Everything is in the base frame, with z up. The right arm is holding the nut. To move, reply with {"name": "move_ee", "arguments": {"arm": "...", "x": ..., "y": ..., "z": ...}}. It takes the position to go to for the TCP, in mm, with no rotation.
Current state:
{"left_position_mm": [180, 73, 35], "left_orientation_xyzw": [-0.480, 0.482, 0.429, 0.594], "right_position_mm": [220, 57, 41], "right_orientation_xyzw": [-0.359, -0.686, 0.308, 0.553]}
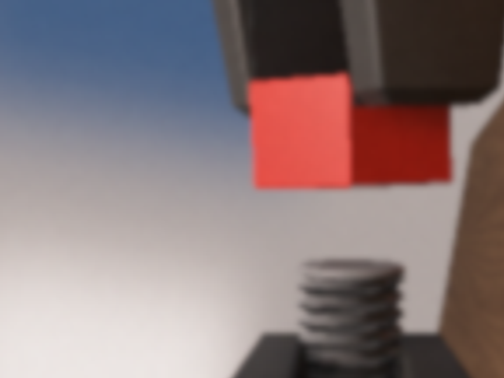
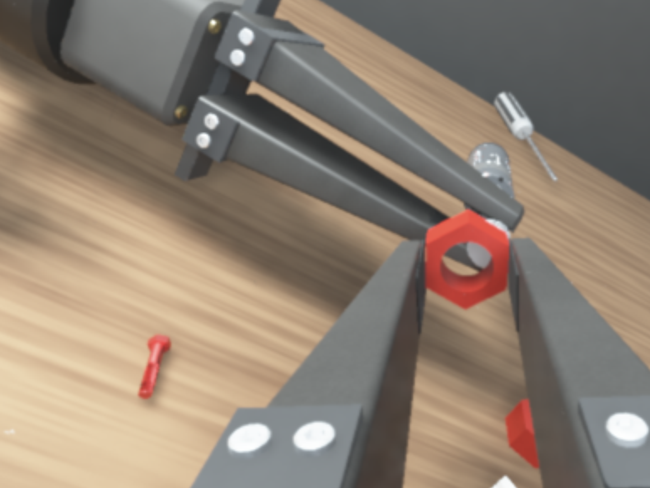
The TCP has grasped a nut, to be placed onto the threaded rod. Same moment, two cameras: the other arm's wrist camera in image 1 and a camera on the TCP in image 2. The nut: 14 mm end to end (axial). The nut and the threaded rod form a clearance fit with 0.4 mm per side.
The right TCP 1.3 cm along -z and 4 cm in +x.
{"name": "move_ee", "arguments": {"arm": "right", "x": 260, "y": 57, "z": 28}}
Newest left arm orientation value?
[-0.480, 0.482, 0.429, 0.594]
